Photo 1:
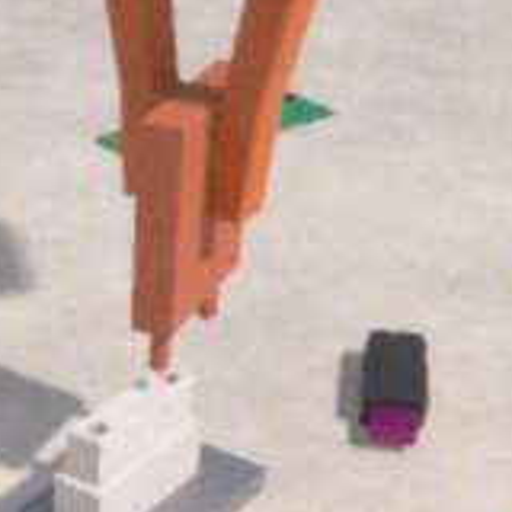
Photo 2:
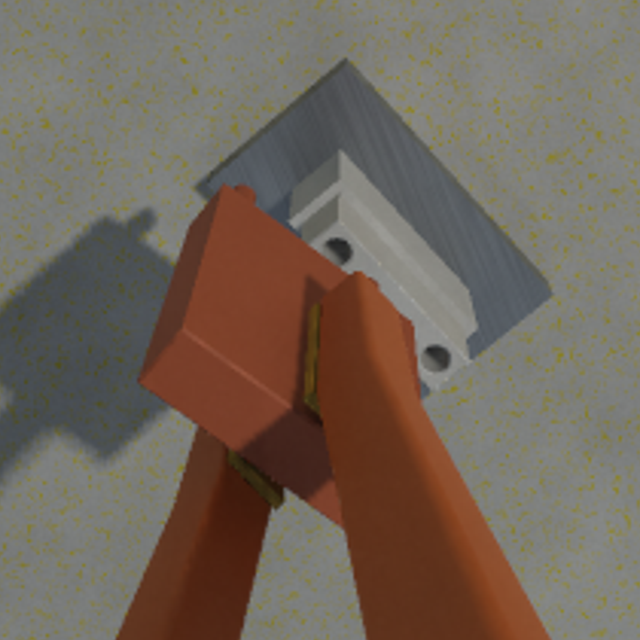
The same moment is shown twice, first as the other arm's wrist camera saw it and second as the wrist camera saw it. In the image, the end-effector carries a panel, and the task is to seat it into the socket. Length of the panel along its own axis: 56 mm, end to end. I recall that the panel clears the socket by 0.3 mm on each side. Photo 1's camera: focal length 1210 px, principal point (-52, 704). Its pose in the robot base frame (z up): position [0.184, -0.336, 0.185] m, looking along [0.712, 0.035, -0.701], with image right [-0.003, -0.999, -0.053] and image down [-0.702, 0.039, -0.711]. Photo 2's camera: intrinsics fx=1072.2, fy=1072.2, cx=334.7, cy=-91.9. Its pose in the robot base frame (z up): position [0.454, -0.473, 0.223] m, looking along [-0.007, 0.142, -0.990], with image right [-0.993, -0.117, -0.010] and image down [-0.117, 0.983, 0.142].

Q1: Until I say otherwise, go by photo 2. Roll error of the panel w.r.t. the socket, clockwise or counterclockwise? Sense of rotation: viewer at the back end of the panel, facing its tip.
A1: counterclockwise

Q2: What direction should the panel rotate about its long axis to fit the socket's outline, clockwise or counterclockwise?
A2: clockwise

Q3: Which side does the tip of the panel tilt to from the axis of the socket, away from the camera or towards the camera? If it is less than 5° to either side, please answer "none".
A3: none

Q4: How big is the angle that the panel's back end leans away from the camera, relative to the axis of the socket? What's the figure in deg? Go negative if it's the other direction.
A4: 1

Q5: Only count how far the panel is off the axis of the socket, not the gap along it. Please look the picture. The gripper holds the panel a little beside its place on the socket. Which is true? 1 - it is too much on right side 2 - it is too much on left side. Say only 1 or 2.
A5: 2

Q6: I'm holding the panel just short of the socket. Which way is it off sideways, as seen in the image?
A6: Left.

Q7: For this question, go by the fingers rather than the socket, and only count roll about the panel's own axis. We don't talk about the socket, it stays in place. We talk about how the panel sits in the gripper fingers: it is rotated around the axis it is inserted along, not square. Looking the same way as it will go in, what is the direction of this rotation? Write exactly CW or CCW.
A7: CCW

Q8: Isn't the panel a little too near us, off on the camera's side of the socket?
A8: Yes

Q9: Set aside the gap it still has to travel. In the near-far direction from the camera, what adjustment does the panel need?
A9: Move it farther from the camera.

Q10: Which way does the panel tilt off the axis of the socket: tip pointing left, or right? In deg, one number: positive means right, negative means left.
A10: 0

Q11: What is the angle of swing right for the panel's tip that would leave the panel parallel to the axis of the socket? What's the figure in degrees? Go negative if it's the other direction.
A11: 0
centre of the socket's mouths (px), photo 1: (132, 401)
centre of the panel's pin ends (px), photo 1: (183, 341)
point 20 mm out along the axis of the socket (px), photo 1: (137, 321)
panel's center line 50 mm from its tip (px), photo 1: (199, 123)
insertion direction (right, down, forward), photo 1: [0.05, 0.71, 0.70]
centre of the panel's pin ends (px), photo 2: (305, 242)
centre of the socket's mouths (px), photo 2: (386, 307)
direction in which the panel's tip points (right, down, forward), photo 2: [0.02, -0.16, 0.99]
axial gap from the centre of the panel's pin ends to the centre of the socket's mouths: 5.6 mm
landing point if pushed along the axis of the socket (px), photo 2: (306, 228)
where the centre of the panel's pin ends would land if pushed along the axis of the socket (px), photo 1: (181, 363)
